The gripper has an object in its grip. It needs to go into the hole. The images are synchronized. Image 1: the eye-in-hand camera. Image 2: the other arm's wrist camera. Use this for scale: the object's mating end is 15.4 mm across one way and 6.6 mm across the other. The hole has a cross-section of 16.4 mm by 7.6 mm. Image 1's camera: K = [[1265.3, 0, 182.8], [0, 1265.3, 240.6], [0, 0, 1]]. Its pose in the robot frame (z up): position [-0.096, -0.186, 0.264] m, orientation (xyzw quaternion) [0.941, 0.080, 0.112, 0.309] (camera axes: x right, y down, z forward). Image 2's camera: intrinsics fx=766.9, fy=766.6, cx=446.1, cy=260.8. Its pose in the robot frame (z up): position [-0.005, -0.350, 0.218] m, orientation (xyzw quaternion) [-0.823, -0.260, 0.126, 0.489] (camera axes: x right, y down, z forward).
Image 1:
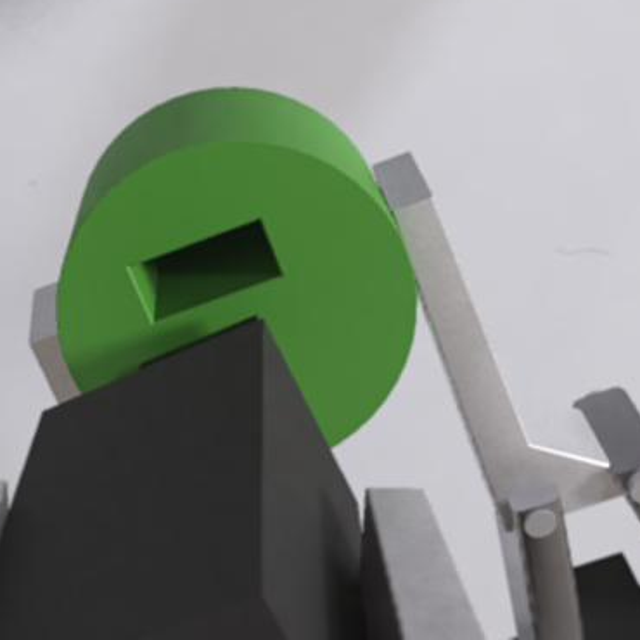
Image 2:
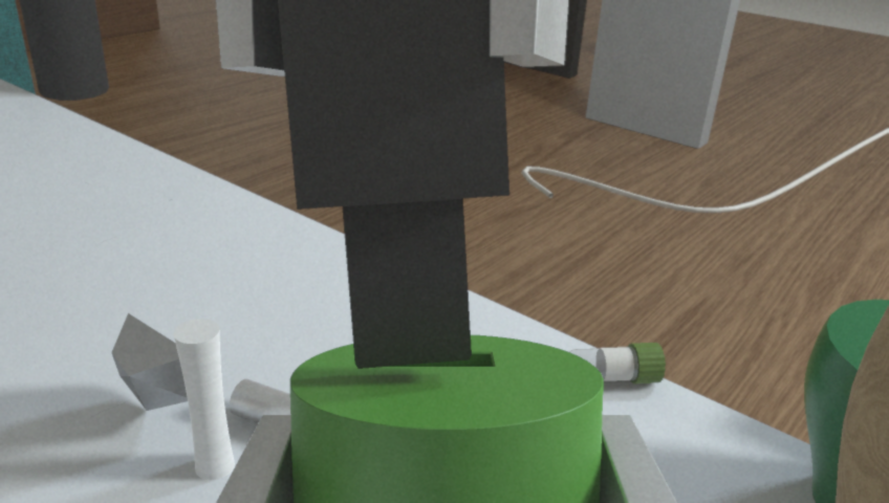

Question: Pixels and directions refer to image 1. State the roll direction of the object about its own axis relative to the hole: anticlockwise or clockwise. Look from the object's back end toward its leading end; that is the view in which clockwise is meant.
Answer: anticlockwise

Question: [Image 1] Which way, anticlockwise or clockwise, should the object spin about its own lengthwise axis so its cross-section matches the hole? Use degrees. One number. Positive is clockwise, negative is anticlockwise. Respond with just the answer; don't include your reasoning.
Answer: 5

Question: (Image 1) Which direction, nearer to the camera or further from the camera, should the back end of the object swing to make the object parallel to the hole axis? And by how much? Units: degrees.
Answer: 2° nearer

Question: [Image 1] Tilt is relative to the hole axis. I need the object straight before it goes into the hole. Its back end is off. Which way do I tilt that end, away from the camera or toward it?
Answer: Toward the camera.

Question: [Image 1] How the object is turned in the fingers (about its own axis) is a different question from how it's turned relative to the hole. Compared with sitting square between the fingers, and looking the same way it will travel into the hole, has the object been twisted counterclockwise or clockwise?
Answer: counterclockwise

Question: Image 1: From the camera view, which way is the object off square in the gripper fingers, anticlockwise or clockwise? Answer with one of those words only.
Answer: anticlockwise

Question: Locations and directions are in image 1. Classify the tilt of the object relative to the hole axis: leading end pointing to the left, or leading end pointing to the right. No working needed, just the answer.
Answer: right

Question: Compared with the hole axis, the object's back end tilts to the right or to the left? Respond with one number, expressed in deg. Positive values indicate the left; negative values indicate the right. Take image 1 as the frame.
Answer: 3

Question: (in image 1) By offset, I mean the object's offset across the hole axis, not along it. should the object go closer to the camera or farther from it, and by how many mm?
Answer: closer to the camera, 10.1 mm

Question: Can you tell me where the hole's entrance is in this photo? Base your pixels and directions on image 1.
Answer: [205, 272]

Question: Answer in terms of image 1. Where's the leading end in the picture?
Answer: [210, 360]

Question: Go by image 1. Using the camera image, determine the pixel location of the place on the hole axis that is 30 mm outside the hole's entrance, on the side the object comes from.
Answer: [206, 382]

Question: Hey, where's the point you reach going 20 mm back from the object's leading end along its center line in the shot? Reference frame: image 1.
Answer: [202, 446]

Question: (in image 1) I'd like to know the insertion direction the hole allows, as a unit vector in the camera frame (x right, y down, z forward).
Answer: [0.01, -0.33, 0.94]

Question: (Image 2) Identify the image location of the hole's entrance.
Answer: [436, 358]

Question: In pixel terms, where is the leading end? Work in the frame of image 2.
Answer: [413, 357]

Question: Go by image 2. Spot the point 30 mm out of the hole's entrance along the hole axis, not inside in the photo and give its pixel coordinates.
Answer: [436, 155]

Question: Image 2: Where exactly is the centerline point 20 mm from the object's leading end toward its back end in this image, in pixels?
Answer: [403, 210]

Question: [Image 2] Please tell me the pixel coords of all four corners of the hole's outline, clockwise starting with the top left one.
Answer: [383, 352], [490, 352], [493, 366], [379, 366]

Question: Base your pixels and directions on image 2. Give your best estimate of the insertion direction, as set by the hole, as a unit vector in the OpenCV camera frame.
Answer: [0.00, 0.99, 0.15]

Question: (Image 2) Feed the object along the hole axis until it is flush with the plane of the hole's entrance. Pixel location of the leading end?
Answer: [413, 378]

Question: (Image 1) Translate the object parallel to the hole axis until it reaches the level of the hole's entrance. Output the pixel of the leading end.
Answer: [210, 350]

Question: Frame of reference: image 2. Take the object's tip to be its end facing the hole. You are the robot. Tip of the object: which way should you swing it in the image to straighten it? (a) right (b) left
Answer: b

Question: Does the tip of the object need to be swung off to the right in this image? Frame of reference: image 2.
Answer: No.
